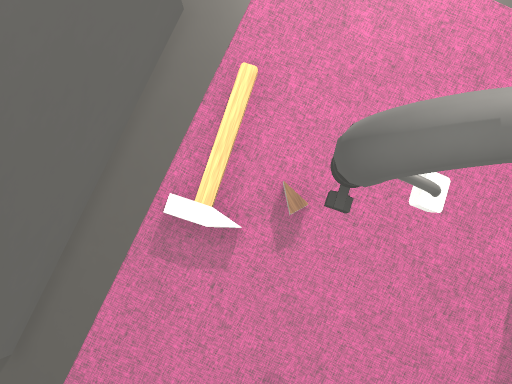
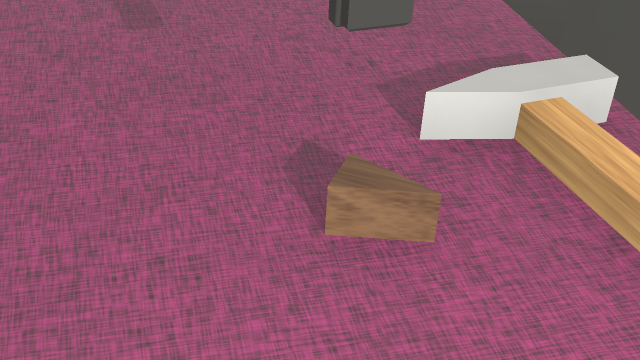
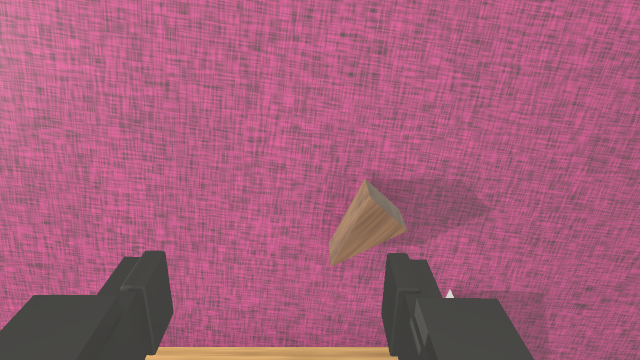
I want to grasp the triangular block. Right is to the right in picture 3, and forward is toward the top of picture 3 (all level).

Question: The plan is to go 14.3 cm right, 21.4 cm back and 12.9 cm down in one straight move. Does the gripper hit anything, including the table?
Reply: Yes.
